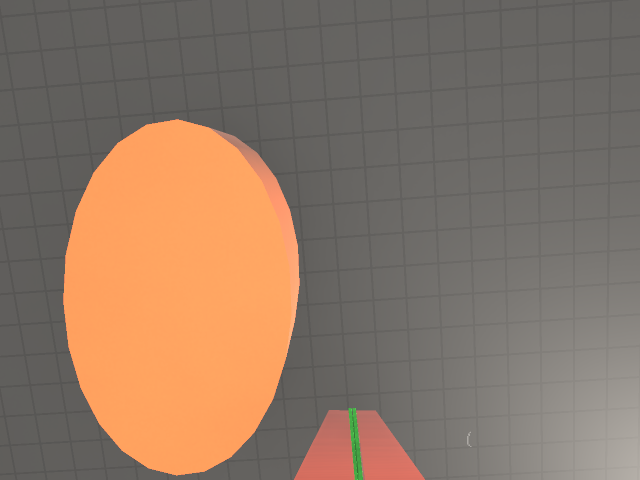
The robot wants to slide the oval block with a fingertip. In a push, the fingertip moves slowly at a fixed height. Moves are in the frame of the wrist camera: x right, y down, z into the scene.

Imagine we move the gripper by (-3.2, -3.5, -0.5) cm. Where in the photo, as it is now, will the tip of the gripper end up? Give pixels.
(232, 296)

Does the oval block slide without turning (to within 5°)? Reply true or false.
true

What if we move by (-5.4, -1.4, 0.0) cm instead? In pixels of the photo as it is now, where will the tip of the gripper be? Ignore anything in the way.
(154, 370)
